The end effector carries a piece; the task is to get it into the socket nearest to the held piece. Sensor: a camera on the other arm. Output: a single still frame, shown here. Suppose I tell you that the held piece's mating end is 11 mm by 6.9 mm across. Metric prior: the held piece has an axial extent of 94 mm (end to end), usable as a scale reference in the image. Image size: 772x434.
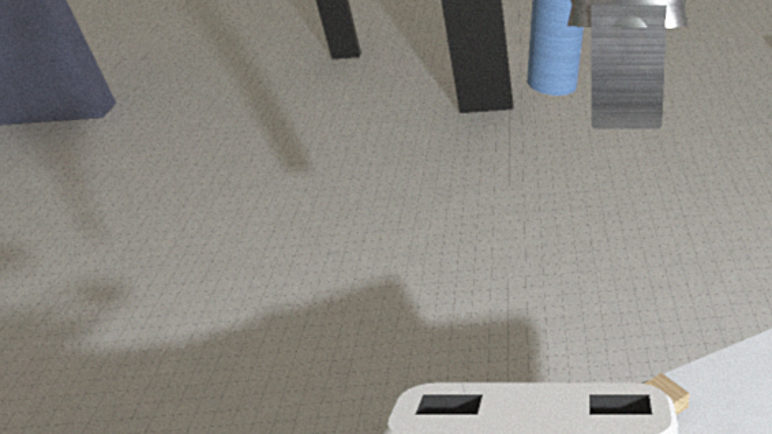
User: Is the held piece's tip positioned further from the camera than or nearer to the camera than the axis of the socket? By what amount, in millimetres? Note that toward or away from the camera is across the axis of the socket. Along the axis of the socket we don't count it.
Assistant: 0 mm

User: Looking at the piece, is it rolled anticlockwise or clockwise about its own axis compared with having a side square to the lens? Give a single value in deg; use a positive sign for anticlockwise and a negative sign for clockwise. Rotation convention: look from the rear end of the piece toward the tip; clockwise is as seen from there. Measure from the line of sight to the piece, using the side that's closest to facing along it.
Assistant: 3

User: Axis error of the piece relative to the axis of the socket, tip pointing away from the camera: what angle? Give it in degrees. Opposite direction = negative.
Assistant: 0

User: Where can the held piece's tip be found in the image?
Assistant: (625, 125)

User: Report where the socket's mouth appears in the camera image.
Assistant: (620, 404)

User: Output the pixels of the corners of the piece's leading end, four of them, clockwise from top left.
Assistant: (592, 122), (656, 121), (660, 128), (593, 128)

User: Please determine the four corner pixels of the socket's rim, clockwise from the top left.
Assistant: (589, 394), (649, 394), (652, 414), (589, 414)

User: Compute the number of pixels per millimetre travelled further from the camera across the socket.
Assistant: 2.6

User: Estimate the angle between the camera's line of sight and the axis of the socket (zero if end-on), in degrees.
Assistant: 60

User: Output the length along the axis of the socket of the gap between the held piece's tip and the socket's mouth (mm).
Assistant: 51

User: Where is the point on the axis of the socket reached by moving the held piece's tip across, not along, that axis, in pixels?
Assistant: (626, 125)

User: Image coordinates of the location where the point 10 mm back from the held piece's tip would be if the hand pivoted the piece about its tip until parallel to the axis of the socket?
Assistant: (627, 57)

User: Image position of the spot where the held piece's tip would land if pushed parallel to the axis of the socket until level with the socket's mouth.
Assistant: (619, 404)

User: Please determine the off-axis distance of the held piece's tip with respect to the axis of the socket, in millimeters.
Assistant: 0
